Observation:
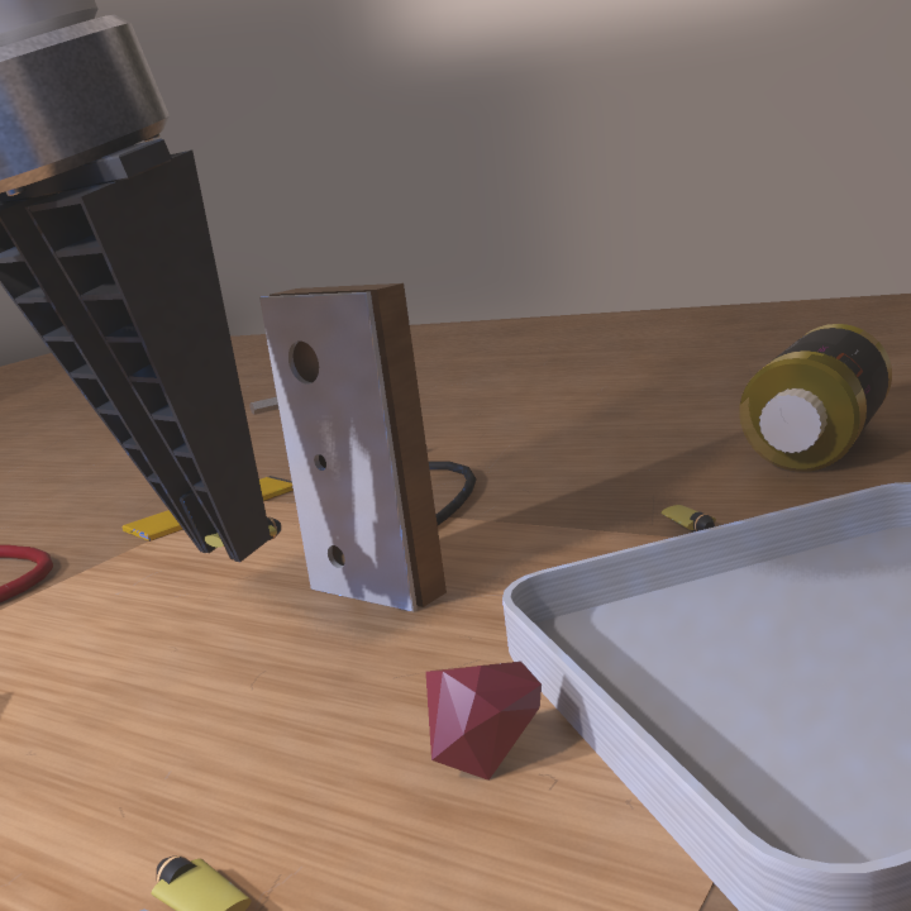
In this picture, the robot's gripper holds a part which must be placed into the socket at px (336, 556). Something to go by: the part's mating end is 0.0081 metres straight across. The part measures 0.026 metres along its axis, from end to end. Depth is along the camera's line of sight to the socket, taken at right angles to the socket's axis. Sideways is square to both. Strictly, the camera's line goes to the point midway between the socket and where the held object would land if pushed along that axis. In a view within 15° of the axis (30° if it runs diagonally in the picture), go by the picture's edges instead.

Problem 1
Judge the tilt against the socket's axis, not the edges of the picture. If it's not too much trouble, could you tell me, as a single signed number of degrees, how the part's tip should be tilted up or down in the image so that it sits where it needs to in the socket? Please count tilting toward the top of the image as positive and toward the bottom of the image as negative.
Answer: +9.0°
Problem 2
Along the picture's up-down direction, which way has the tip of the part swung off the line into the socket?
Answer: Downward
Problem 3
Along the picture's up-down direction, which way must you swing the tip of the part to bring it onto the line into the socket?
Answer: Upward
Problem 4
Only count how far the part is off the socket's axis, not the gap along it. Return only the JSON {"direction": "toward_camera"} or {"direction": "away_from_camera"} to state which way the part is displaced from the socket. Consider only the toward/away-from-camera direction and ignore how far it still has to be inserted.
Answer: {"direction": "toward_camera"}
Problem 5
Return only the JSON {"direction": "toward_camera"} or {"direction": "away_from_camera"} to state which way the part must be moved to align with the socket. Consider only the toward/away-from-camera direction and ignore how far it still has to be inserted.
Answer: {"direction": "away_from_camera"}
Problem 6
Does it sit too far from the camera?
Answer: No.
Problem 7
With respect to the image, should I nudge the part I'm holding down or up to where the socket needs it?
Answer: down
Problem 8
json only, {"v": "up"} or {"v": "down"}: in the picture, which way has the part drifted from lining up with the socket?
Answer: {"v": "up"}
